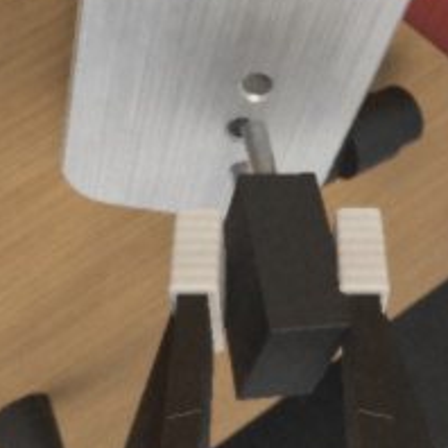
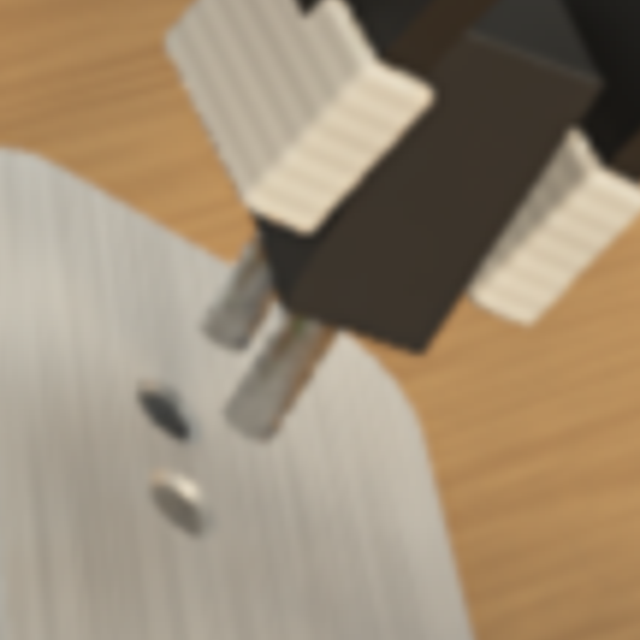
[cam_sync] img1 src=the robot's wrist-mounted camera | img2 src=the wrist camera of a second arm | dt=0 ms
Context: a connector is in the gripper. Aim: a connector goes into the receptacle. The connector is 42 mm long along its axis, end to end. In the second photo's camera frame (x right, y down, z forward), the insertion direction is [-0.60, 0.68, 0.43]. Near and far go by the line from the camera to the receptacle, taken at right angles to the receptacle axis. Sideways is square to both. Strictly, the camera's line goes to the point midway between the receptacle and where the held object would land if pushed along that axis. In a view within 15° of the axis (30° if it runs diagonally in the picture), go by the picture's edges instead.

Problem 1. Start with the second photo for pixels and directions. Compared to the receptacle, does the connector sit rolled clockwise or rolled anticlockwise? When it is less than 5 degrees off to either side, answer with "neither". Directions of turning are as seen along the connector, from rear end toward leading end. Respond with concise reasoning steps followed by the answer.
Across its leading end, its midline runs from [212, 370] to [259, 385]
Matched to the receptacle, that would run from [212, 369] to [259, 386]
So it's rolled about 2° anticlockwise
=> neither

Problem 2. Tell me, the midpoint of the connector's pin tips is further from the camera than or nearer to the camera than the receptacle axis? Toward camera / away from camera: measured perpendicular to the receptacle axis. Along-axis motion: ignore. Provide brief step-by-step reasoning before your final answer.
The second photo: leading end at [236, 378], receptacle at [175, 456]
The first photo: leading end at [247, 148], receptacle at [249, 109]
Let g be the gap along the axis, d the offset away from the second photo's camera, and s the offset to the right in the second photo
s ≈ -0.9 mm
In the second photo it looks 8.2 mm out along the axis: 0.88 g + 0.47 d = 8.2
In the first photo it looks -0.5 mm across the axis (right is positive): -0.7 d - 0.71 s = -0.5
Solving: g = 8.4 mm, d = 1.6 mm
=> further

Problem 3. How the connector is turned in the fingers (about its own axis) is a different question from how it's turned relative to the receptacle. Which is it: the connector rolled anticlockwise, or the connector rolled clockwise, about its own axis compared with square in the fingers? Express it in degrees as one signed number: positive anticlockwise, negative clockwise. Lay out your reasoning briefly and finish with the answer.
Across its leading end, its midline runs from [212, 370] to [259, 385]
Square in the fingers, that would run from [214, 374] to [257, 381]
So it's rolled about 13° clockwise
=> -13
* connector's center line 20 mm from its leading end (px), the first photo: [266, 241]
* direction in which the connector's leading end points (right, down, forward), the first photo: [-0.18, -0.78, 0.60]
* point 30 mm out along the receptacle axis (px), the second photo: [406, 217]
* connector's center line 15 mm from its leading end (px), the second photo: [321, 240]
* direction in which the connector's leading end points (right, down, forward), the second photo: [-0.44, 0.77, 0.46]
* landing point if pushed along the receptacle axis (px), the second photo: [173, 442]
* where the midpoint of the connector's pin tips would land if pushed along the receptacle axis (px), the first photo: [247, 116]

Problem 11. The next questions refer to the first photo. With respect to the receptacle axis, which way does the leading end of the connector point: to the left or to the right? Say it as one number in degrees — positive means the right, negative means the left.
-10

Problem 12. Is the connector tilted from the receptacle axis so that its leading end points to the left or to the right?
left

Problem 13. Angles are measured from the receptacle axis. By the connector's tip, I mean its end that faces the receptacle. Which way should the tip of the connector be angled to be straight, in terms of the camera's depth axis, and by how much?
Away from the camera, 5°

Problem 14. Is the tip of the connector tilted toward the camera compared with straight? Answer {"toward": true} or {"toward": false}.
{"toward": true}
